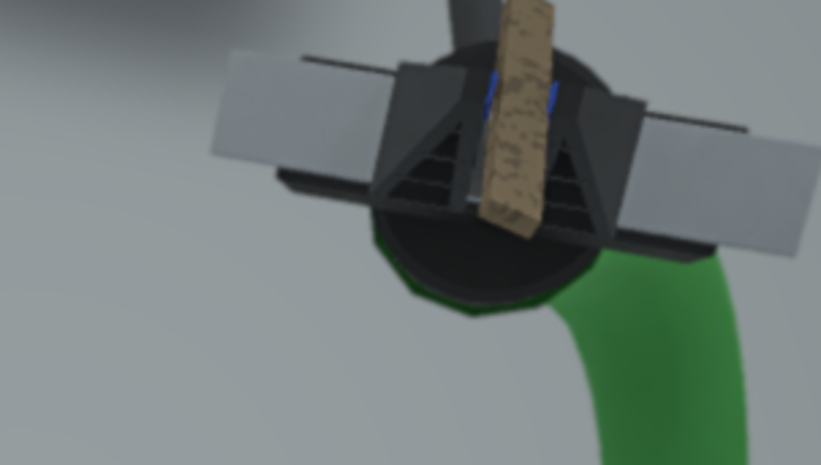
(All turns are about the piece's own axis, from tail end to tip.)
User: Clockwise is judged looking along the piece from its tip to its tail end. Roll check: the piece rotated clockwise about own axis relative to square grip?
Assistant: yes
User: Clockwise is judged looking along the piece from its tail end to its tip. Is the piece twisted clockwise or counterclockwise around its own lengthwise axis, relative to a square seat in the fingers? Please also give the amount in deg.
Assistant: 17.6 degrees counterclockwise
